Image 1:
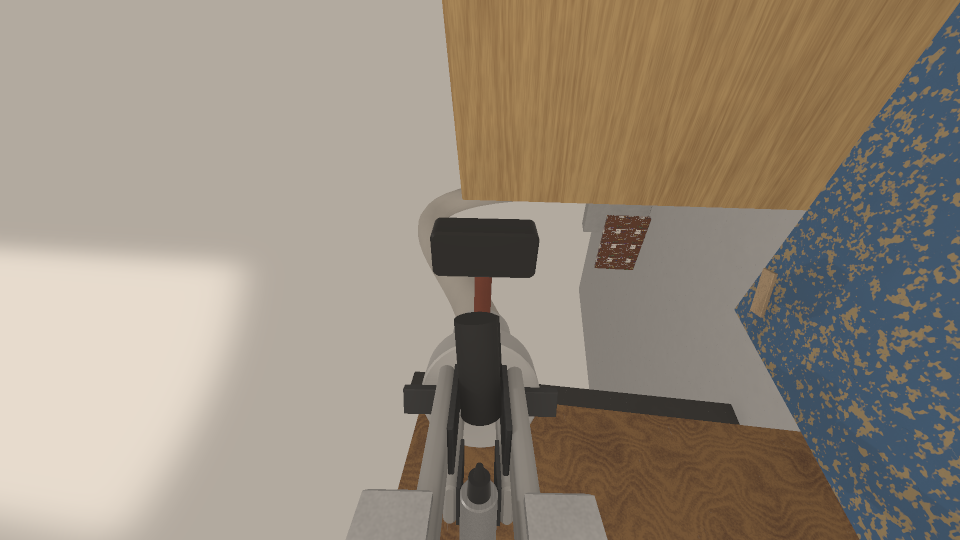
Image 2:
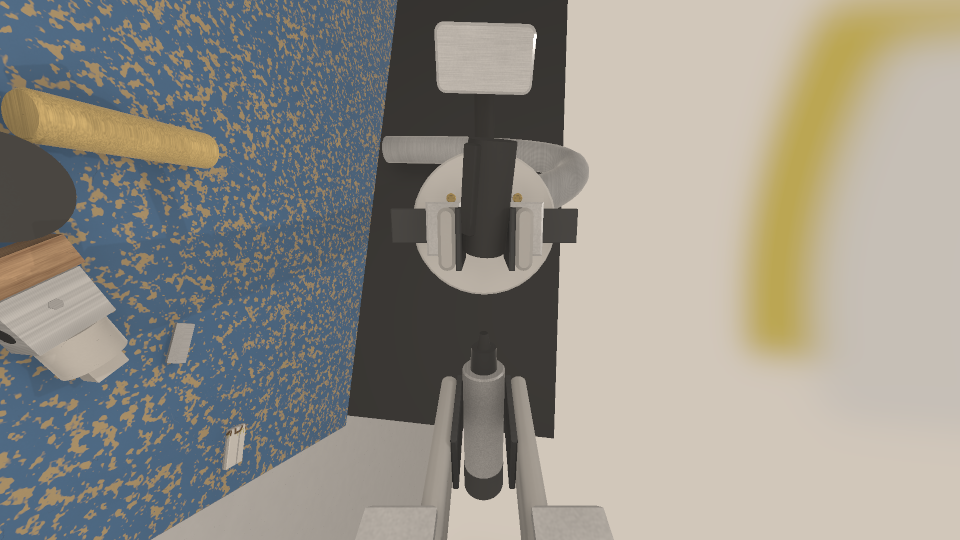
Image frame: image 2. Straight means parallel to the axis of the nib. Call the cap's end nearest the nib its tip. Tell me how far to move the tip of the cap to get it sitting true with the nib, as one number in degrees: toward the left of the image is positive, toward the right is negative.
-4.5°

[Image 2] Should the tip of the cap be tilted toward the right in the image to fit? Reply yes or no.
yes

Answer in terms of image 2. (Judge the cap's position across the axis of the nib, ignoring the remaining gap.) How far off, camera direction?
4 mm too far from the camera.

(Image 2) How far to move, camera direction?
4 mm toward the camera.

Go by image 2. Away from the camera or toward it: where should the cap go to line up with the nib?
Toward it

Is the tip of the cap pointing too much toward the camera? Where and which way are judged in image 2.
No

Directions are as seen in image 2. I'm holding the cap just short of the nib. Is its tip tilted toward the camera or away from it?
Away from the camera.
